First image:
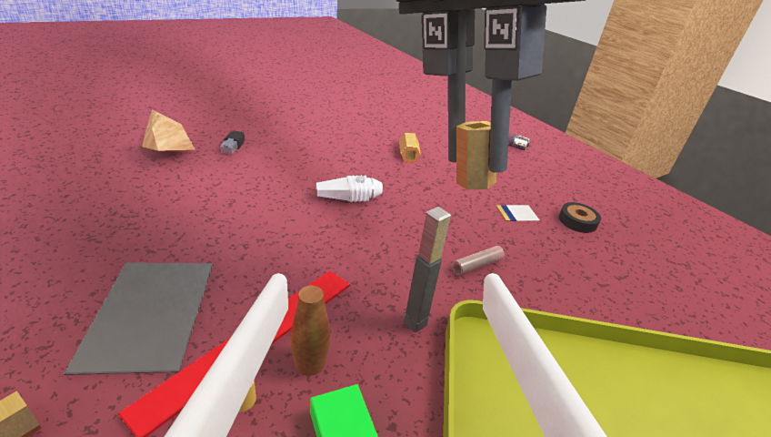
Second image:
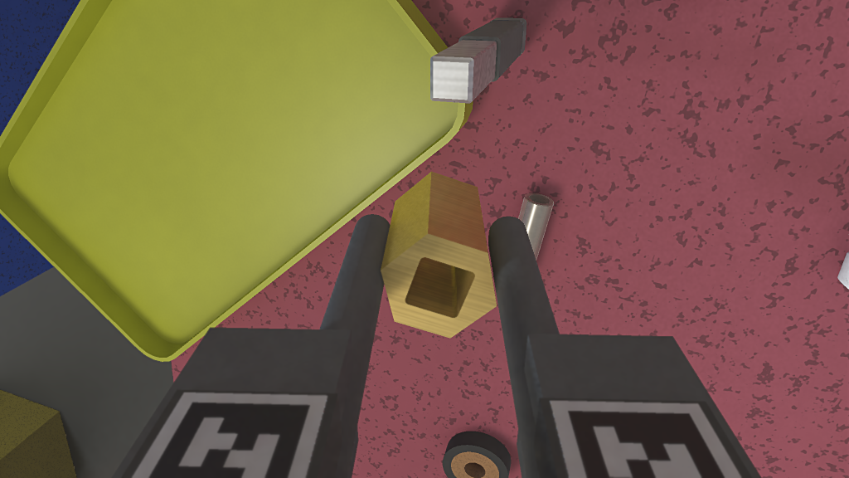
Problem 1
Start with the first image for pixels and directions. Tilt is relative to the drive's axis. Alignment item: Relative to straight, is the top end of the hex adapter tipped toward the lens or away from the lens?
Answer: The top end is tipped 8° away from the lens.
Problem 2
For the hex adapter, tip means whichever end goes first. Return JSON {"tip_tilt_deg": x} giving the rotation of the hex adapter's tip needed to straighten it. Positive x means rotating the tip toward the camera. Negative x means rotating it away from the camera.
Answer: {"tip_tilt_deg": -8}
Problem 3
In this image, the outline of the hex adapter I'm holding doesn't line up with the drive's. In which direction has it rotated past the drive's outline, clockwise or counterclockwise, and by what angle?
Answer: Clockwise, 19°.
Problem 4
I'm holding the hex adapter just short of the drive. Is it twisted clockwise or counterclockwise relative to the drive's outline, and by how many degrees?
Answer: Clockwise, 19 degrees.
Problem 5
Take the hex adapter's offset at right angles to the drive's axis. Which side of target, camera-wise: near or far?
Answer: Far.
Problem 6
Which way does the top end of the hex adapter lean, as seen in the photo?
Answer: Left
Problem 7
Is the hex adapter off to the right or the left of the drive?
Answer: It's off to the right.
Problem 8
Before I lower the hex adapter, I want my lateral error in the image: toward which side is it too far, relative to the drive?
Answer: The right.
